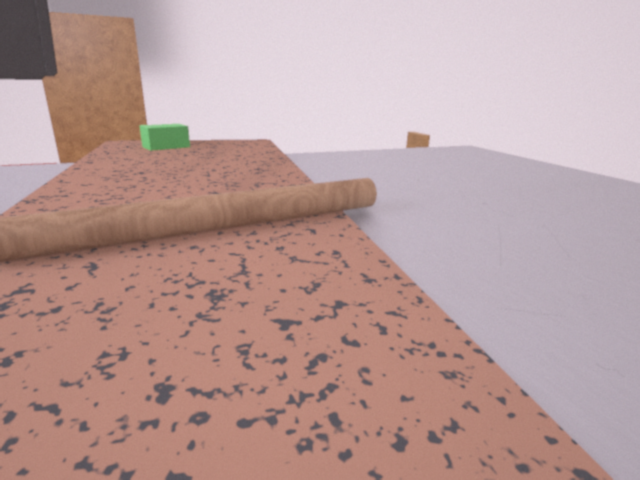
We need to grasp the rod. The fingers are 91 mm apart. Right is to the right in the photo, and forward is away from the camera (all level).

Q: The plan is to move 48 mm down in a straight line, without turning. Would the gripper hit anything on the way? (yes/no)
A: no
